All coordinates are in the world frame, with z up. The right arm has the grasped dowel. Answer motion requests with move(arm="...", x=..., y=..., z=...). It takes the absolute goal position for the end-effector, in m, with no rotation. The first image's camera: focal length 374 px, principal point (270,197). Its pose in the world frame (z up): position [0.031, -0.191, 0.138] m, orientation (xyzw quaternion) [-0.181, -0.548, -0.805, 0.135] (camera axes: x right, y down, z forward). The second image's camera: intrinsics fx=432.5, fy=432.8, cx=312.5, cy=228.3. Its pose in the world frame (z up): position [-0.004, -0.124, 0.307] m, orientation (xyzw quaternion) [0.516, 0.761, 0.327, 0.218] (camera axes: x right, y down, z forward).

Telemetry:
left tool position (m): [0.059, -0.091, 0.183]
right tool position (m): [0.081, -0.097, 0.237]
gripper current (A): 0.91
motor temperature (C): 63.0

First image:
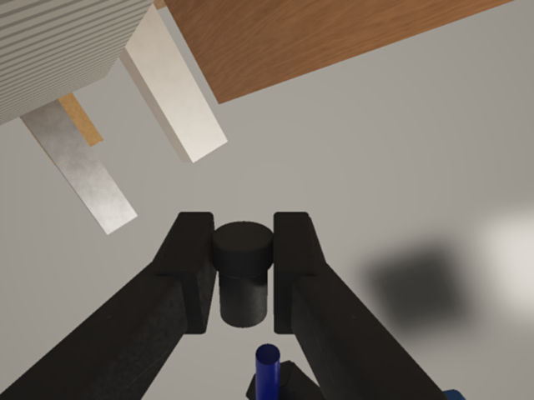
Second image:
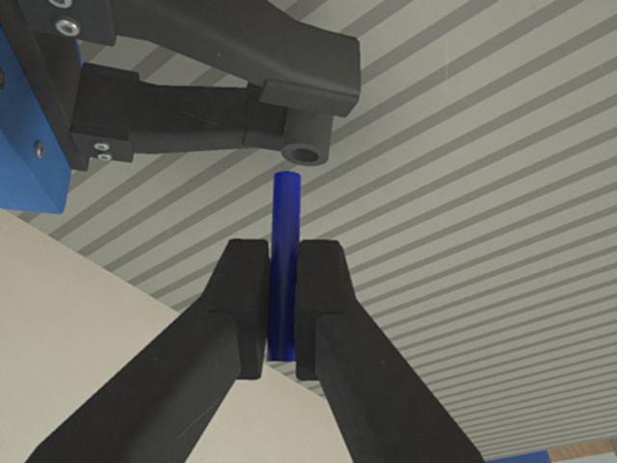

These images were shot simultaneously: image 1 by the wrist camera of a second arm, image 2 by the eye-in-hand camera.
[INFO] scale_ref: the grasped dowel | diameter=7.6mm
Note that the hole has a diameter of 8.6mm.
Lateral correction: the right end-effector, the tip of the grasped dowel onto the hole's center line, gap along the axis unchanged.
move(arm="right", x=0.088, y=-0.091, z=0.233)
